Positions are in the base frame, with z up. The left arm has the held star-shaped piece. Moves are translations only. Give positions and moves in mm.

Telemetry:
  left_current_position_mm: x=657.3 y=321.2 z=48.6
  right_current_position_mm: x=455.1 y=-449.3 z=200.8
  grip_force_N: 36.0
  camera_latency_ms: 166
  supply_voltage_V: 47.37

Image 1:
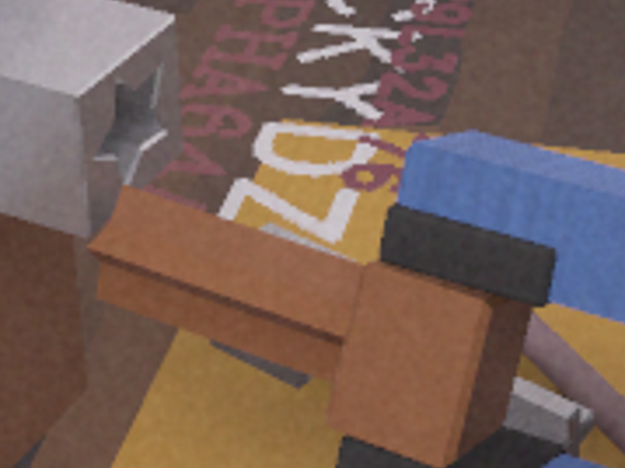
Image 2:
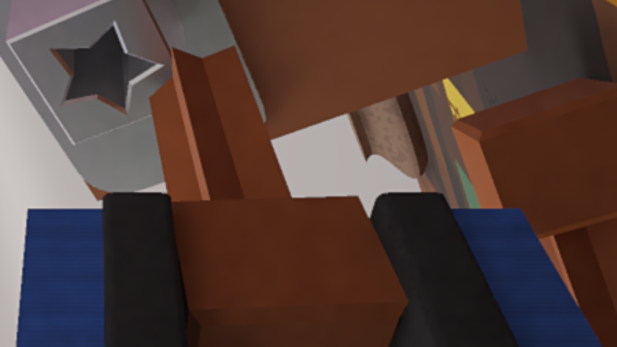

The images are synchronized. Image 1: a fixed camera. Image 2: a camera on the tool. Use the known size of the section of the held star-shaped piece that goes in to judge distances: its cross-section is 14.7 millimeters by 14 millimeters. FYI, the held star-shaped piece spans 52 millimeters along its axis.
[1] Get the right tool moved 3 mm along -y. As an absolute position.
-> x=455.1 y=-452.3 z=200.8
